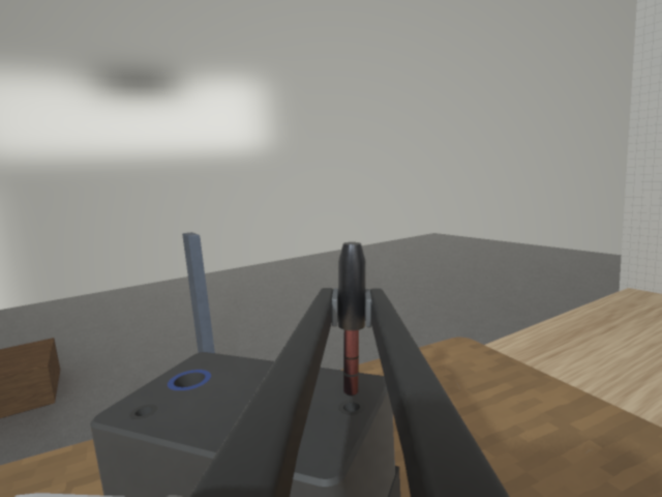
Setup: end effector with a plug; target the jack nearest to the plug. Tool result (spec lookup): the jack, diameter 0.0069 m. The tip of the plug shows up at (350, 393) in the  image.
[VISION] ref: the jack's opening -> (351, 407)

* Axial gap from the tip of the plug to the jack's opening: 4 mm
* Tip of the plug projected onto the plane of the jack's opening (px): (351, 402)

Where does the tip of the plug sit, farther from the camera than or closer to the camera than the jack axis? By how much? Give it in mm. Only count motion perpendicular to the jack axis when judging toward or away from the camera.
Farther, 3 mm

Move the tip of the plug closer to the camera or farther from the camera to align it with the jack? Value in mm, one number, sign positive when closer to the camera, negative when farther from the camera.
3
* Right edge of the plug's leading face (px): (356, 393)
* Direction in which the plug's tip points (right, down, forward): [0.00, 0.98, 0.18]

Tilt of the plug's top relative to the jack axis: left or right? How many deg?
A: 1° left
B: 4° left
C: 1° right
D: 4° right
D

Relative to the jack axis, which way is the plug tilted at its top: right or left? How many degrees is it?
Right, 4°
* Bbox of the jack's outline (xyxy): [343, 402, 359, 411]
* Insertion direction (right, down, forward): [0.07, 0.98, 0.18]
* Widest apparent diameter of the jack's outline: 17 px
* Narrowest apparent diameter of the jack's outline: 9 px
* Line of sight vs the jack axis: 58°
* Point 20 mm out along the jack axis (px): (348, 362)

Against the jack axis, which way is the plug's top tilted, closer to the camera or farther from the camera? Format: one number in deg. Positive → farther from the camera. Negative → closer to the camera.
0
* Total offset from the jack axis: 3 mm
